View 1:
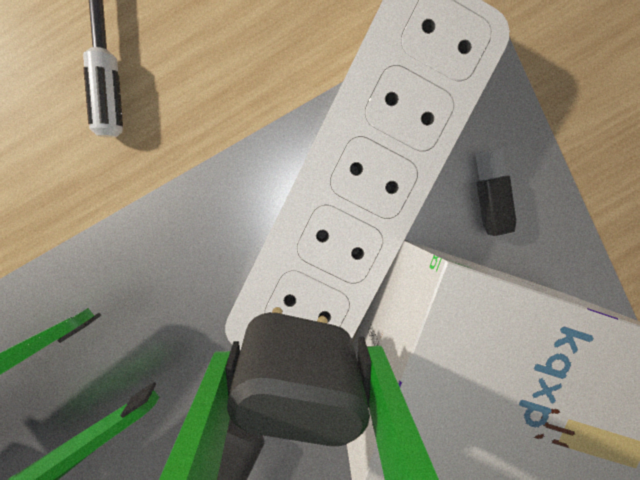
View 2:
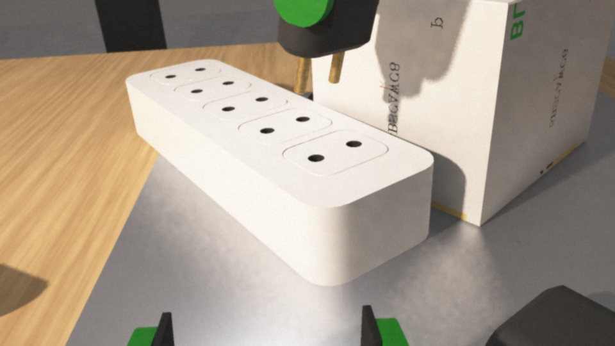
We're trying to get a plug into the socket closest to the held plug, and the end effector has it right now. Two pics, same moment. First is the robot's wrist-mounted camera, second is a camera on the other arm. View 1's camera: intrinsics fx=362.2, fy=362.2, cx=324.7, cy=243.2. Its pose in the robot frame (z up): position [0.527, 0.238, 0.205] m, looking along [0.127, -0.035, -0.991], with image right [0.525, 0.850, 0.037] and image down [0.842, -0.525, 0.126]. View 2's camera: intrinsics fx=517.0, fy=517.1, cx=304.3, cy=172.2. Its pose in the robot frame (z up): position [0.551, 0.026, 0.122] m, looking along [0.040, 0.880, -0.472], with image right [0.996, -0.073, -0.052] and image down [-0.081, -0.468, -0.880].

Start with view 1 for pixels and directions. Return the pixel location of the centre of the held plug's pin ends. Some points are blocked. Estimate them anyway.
(299,315)

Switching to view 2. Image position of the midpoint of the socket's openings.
(335,150)

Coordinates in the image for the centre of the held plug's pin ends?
(317,87)

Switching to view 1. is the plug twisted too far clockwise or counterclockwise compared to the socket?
counterclockwise

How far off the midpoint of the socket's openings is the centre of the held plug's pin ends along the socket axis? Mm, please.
26.5 mm

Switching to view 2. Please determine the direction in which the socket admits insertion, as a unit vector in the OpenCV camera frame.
[0.05, 0.88, 0.47]

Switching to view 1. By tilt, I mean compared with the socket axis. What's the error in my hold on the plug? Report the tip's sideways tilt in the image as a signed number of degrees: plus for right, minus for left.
-2.5°

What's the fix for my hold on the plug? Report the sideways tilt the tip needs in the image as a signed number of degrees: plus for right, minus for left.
2.5°

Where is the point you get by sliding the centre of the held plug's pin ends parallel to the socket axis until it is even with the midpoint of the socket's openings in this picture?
(301,298)

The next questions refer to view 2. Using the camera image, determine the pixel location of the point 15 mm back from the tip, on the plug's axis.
(323,47)

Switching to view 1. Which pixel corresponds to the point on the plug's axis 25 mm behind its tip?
(299,352)

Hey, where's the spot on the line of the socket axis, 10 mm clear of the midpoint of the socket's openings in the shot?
(307,315)

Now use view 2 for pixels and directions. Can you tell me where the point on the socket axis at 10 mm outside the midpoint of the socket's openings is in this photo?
(334,127)

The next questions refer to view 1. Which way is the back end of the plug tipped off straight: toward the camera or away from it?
The back end is tipped away from the camera.

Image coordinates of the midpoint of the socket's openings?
(307,308)

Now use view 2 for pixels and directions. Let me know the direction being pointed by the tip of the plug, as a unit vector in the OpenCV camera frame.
[-0.14, 0.84, 0.53]

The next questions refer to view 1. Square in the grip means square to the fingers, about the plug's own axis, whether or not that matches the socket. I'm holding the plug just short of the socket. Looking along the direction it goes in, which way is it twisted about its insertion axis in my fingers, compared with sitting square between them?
Clockwise

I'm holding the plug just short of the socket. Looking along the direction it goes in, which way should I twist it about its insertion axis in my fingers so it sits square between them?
Counterclockwise

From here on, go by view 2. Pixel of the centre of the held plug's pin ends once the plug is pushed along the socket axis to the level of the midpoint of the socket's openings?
(319,151)

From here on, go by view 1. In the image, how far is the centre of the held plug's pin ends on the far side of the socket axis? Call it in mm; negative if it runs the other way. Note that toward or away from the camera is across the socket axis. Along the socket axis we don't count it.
-5.2

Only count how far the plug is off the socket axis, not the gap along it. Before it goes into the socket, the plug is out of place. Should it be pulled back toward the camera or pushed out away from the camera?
Pushed out
